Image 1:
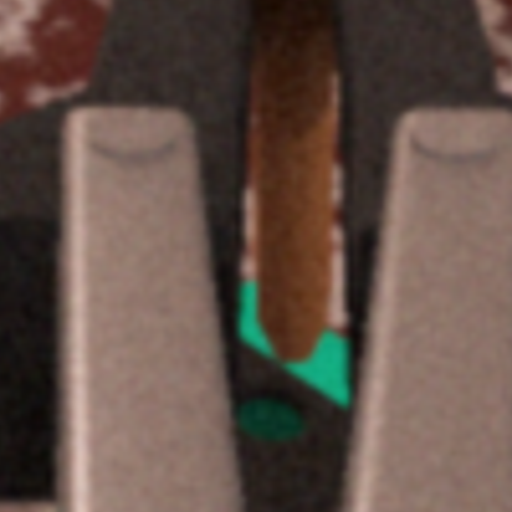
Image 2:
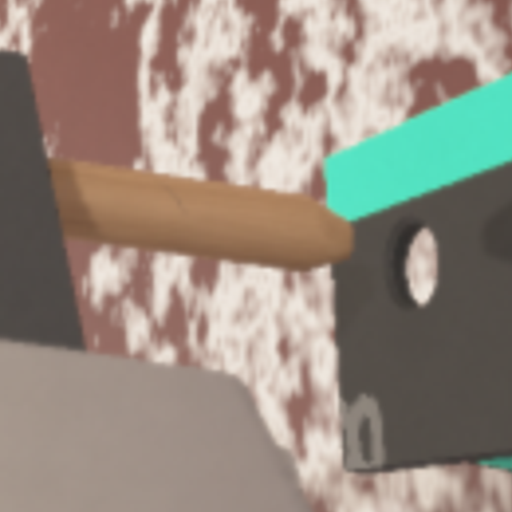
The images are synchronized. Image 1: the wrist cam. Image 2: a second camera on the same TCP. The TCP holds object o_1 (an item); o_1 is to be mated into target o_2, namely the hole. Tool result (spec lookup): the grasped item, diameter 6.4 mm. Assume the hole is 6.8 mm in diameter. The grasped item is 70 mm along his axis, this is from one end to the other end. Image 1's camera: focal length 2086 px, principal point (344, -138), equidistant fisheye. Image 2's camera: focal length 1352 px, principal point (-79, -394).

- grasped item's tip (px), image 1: (292, 352)
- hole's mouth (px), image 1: (271, 409)
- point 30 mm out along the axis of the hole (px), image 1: (327, 133)
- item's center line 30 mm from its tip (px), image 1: (294, 42)
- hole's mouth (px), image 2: (409, 262)
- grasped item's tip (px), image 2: (345, 239)
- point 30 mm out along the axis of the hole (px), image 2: (101, 190)
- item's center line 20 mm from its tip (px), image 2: (124, 207)
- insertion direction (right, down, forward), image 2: [0.94, 0.29, 0.18]
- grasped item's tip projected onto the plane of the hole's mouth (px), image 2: (413, 255)
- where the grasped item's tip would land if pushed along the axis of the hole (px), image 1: (280, 410)

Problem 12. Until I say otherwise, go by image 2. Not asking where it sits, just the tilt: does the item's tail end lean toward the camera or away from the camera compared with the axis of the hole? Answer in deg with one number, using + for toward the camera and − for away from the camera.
-9

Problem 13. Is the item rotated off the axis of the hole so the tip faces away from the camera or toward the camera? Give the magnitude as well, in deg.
toward, 9 deg

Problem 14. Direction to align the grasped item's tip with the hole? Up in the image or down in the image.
down

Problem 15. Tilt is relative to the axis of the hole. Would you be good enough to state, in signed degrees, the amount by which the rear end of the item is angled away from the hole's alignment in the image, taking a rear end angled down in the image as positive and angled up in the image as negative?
+5°

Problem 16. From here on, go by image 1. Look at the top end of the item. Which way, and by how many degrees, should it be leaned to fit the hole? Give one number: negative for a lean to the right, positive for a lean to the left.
-9°
